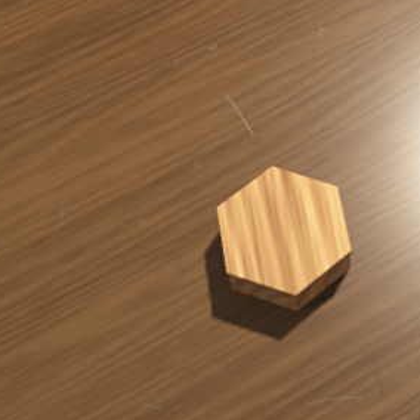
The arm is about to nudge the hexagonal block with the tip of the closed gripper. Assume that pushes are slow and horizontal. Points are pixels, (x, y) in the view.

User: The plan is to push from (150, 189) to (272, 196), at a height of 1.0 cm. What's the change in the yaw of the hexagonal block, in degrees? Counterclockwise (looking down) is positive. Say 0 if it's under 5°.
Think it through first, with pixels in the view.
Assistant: In the view, it goes mostly right.
The center of mass is at (284, 238).
The push's line passes above the center of mass.
Pushing right, above the center of mass, turns it clockwise.
Answer: -23
